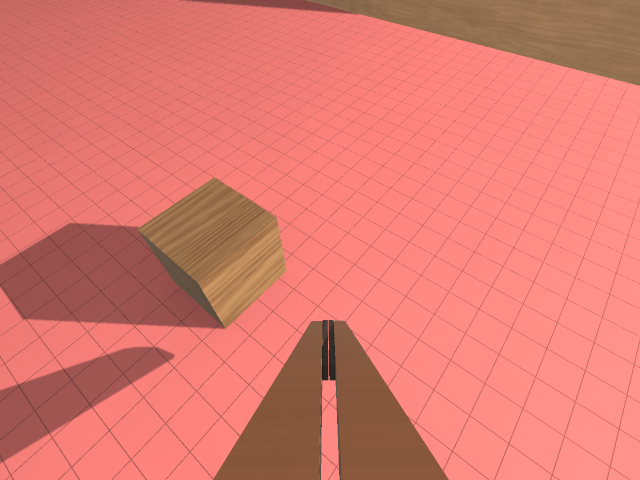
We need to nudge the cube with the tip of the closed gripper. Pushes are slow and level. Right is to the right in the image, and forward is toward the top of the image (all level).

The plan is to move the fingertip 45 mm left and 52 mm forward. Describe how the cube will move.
It slides, and turns counterclockwise by about 25° (seen from above).

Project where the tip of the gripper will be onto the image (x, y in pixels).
[225, 218]

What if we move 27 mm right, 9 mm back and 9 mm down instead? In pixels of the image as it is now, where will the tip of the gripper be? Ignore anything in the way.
[405, 361]

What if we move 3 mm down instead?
[328, 331]

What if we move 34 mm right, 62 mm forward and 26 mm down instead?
[392, 234]

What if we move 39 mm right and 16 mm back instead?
[452, 372]

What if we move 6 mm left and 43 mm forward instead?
[312, 231]

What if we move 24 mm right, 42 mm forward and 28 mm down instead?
[376, 268]
